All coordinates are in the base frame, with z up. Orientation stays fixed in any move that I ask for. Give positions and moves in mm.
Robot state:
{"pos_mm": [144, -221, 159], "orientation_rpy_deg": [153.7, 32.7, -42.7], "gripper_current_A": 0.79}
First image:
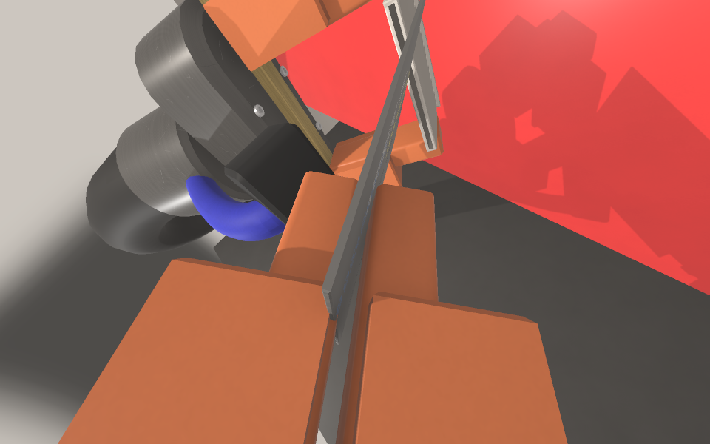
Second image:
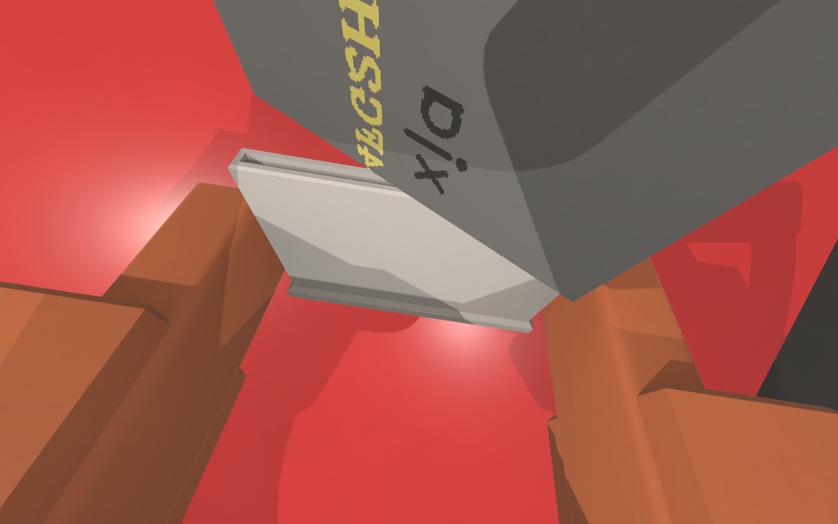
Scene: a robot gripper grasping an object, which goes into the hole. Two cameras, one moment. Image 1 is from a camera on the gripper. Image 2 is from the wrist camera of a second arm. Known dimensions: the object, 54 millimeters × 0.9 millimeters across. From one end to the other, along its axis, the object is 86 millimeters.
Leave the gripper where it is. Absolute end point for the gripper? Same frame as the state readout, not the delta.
[144, -221, 159]
